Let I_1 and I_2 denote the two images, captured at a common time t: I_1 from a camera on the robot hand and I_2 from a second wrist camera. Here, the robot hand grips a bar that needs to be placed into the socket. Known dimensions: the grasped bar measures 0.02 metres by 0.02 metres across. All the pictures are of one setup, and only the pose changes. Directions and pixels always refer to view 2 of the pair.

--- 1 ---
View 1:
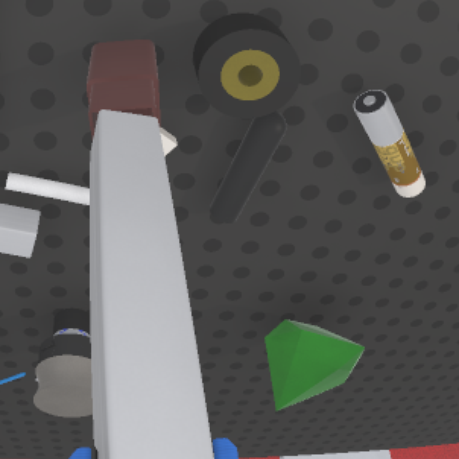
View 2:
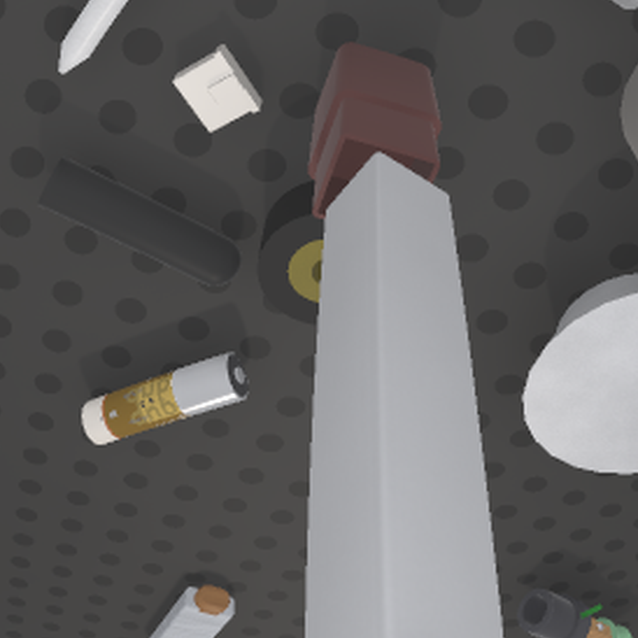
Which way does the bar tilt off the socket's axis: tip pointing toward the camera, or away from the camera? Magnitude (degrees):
toward, 2°
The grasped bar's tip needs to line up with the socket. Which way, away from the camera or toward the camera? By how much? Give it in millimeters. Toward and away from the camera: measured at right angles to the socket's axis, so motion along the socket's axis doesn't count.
toward, 0.9 mm
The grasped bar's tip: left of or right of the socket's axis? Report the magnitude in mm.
right, 2.5 mm
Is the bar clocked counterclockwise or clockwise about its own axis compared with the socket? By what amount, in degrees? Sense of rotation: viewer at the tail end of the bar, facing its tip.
clockwise, 17°
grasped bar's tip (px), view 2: [387, 204]
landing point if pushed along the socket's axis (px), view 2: [386, 191]

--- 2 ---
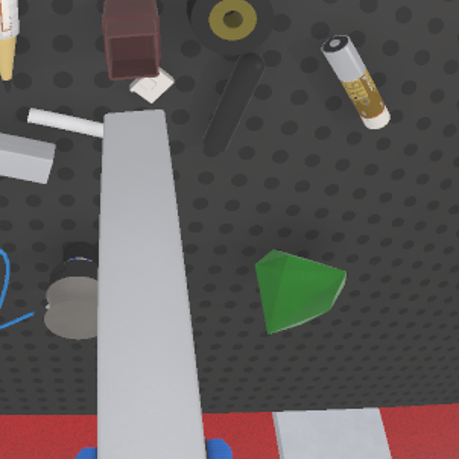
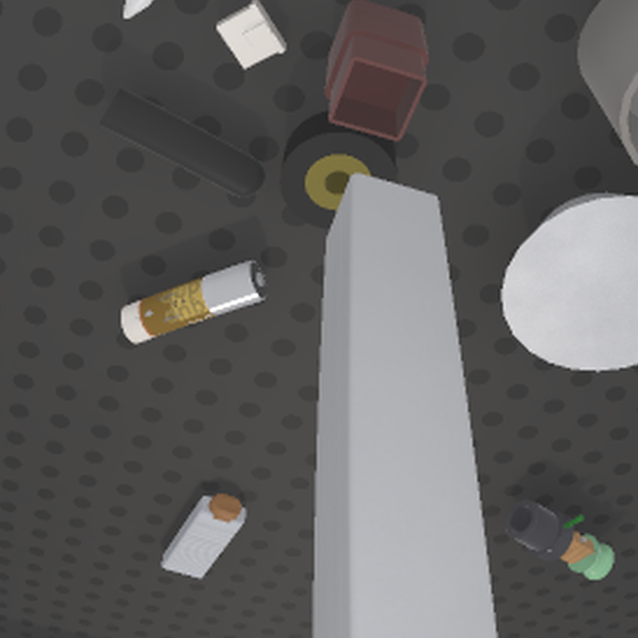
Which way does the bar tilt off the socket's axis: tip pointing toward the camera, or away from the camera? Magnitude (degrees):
0°
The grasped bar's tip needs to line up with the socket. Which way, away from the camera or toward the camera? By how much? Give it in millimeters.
0.0 mm
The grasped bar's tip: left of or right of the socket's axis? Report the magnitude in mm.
0.0 mm
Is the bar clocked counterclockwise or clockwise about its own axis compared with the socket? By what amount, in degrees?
0°
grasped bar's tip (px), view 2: [381, 220]
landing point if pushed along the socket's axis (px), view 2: [376, 99]
